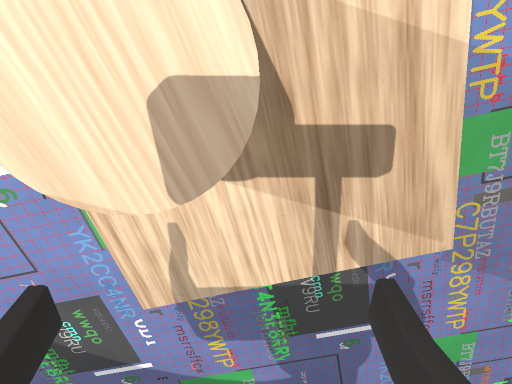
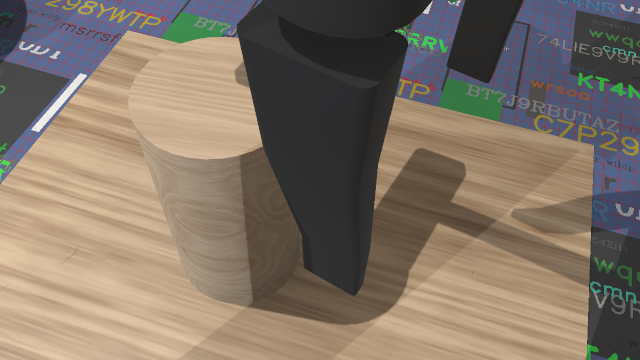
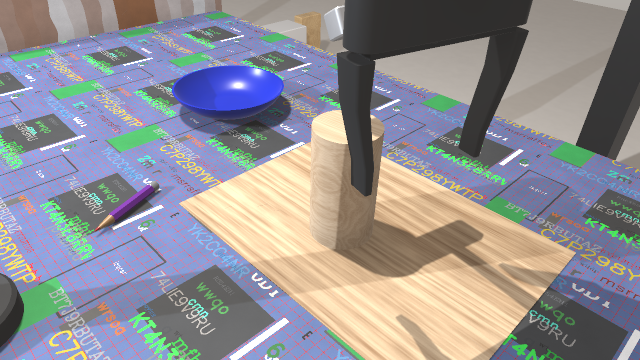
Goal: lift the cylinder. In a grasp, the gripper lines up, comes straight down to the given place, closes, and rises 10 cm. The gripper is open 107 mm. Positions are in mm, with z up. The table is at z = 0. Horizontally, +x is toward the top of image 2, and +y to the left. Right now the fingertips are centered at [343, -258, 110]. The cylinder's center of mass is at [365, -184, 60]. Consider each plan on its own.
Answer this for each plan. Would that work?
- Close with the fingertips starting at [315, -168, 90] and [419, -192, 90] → Yes
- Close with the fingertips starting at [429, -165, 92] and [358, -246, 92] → No
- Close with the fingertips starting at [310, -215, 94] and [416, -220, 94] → No
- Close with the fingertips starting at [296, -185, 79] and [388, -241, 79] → No
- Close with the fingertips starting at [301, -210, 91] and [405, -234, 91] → No
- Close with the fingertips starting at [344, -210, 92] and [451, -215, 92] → No
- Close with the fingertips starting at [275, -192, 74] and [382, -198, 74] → No
